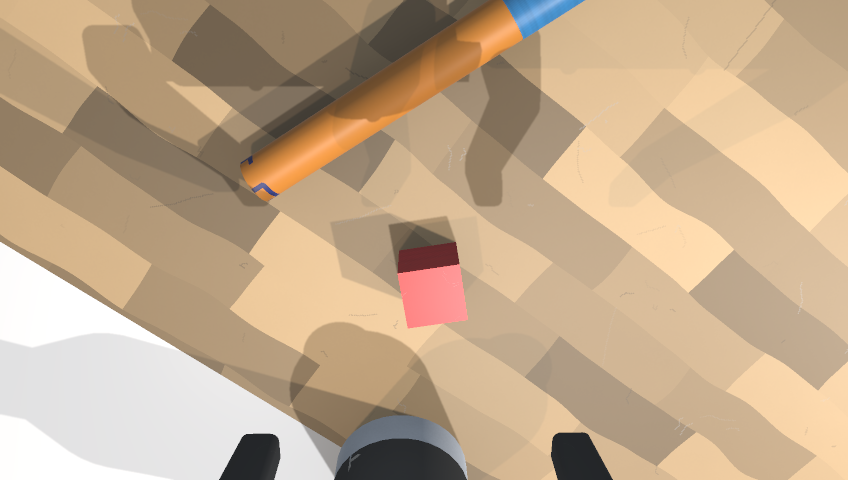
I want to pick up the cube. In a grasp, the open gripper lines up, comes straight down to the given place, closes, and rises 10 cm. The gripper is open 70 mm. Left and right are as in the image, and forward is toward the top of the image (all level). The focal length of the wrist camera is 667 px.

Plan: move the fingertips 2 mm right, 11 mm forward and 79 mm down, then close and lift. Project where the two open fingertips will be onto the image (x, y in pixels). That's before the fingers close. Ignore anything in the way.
(326, 283) and (518, 282)

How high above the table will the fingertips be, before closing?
8 mm

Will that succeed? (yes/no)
yes

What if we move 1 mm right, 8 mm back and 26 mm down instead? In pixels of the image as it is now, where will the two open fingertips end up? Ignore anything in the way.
(300, 414) and (535, 413)

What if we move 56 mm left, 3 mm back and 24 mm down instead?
(103, 405) and (343, 404)

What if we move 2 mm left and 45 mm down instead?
(300, 358) and (518, 357)
